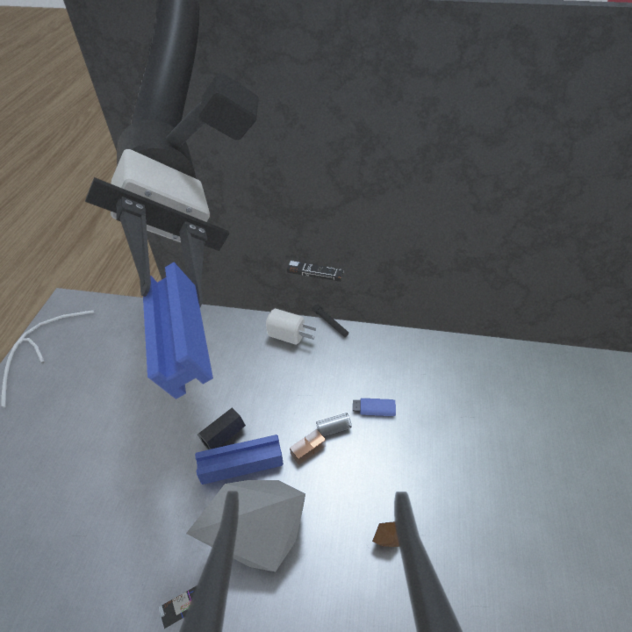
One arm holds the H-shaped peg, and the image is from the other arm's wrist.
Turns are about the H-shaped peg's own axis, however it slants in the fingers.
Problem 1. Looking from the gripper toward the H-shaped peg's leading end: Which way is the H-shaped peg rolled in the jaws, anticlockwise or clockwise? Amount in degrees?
anticlockwise, 31°
